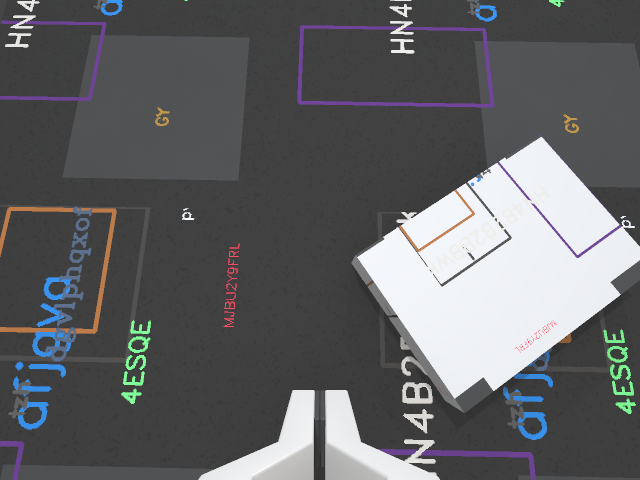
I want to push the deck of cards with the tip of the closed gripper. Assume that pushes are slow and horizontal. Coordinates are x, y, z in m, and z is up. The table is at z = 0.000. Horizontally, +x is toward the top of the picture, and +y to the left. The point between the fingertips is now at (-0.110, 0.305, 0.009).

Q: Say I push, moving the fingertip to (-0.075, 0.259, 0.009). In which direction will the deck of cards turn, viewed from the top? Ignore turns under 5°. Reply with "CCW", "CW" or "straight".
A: straight

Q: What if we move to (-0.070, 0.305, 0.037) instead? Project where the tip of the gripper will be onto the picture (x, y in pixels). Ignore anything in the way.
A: (319, 289)
